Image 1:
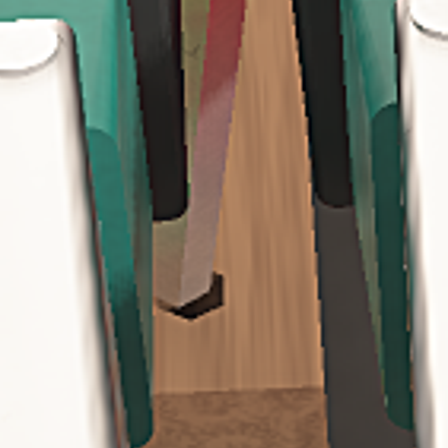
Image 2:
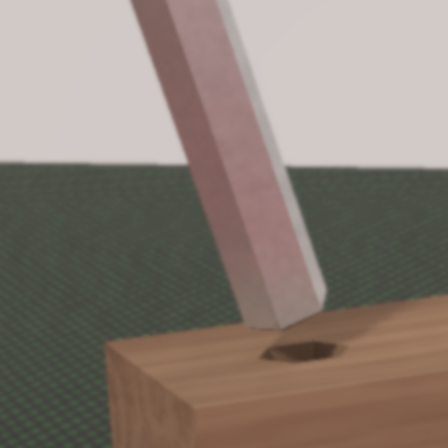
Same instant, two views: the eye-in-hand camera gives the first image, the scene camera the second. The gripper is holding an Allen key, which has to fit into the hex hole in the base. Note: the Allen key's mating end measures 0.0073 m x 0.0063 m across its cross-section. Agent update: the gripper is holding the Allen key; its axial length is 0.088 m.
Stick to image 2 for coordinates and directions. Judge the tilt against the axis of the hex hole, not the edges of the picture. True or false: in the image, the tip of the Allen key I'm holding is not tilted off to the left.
True
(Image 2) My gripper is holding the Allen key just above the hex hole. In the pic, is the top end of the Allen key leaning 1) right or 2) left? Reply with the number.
2
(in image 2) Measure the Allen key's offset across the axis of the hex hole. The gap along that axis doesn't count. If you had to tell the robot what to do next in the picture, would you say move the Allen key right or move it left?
I'd say move it right.
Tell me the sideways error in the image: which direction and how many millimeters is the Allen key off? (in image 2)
Left, 1.0 mm
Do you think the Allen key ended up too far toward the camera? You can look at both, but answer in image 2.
No
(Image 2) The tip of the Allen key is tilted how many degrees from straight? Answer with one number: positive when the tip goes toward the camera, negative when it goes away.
-12.3°
